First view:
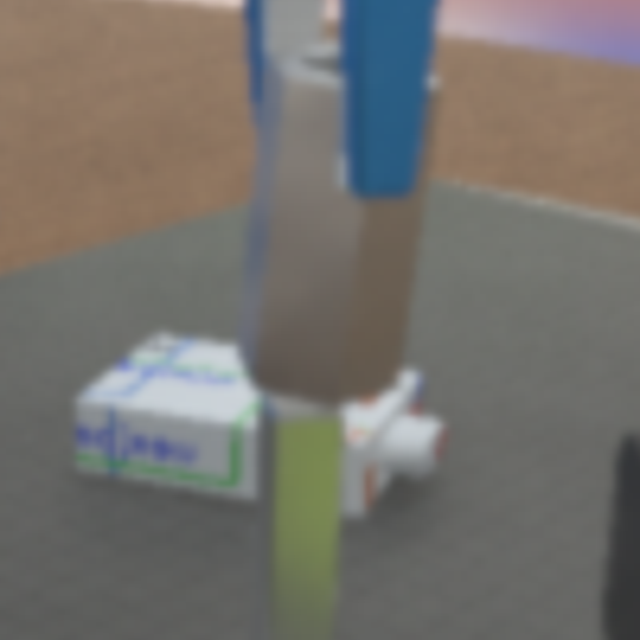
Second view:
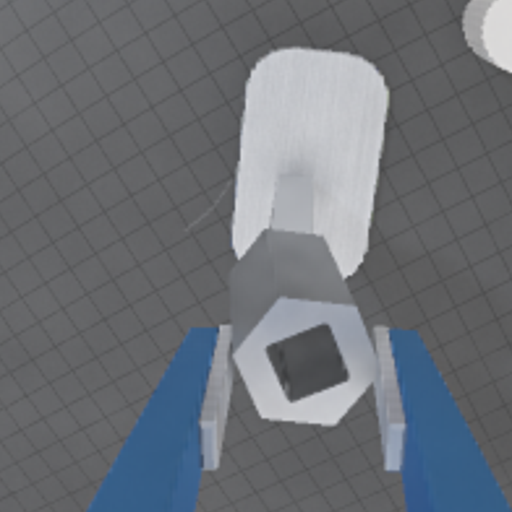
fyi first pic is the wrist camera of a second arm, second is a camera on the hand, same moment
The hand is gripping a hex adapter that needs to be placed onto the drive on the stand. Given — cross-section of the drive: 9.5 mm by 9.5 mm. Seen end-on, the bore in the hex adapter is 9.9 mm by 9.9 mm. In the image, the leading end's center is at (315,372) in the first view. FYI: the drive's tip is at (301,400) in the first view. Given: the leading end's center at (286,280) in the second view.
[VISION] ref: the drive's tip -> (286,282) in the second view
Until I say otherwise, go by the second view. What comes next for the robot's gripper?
Swing the hex adapter's rear end 6° left and 3° farther from the camera, pivoting on its leading end. Roll it 28° clockwise, as seen from its rear end. Move the hex adapter 1.8 mm farther from the camera. Then guide it straight on.

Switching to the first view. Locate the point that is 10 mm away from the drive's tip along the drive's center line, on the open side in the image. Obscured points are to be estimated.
(304,326)

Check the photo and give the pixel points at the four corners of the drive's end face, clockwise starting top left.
(263,391), (323,387), (339,409), (278,413)

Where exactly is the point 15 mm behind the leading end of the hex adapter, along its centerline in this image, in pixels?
(329,264)

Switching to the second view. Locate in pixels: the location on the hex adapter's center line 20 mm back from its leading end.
(295,315)

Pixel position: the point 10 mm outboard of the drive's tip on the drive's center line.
(284,301)

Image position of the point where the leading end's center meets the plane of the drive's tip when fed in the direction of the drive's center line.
(287,273)

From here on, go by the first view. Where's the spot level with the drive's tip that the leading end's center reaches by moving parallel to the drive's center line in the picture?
(314,399)
